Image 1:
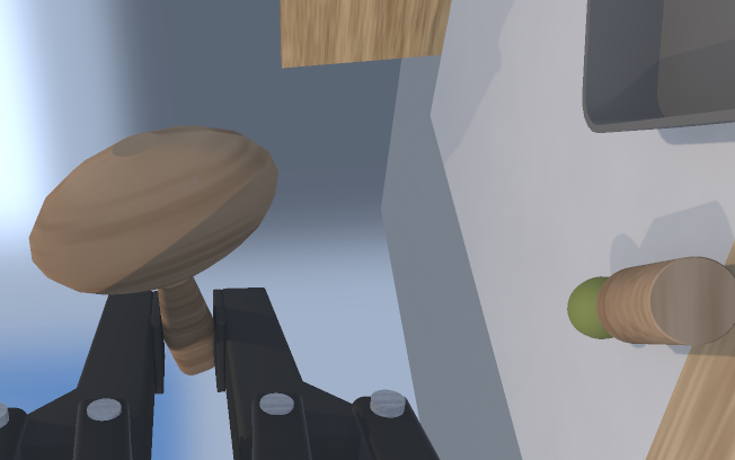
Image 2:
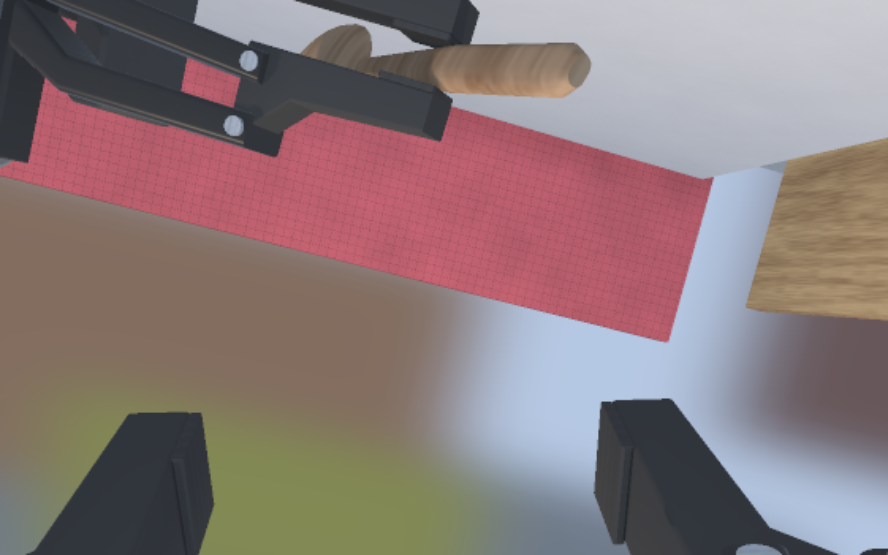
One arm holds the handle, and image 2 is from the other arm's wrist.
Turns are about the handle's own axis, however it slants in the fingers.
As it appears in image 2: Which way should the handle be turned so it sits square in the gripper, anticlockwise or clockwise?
anticlockwise
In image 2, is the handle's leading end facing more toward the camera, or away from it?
toward
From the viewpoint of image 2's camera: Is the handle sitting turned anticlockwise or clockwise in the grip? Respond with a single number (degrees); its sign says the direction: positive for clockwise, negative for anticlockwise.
18
